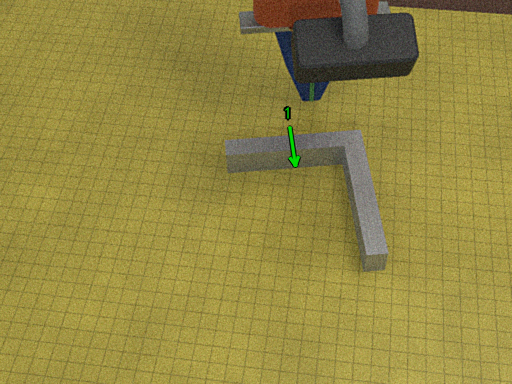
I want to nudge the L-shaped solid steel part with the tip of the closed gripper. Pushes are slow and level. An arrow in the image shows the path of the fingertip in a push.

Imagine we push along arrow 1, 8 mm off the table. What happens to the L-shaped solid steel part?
It slides, and turns counterclockwise by about 5° (seen from above).
